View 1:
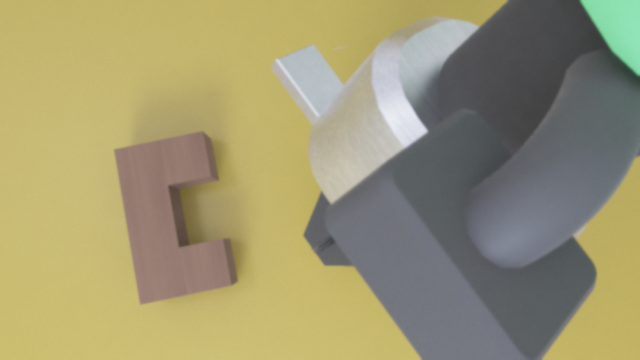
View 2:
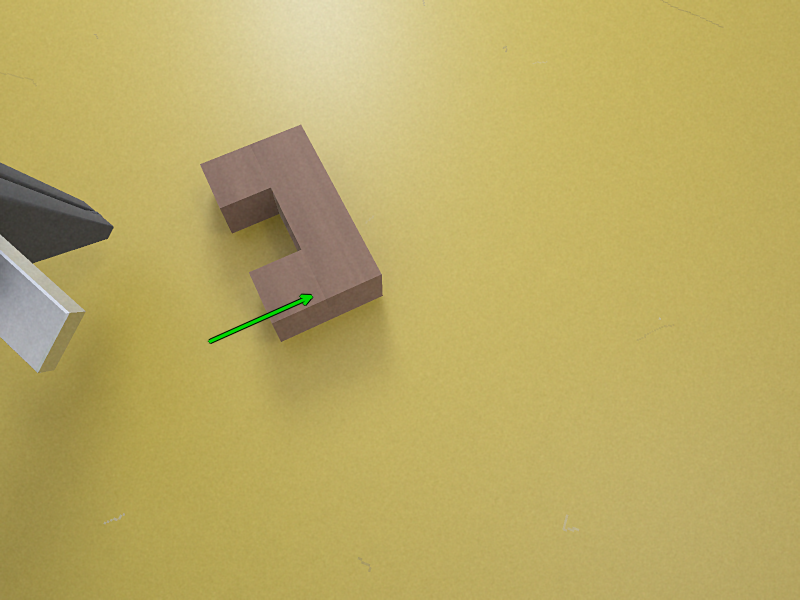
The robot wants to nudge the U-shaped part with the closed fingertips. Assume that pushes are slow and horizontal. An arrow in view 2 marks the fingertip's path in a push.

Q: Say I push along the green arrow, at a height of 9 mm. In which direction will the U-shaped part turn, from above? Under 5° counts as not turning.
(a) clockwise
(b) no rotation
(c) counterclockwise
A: c
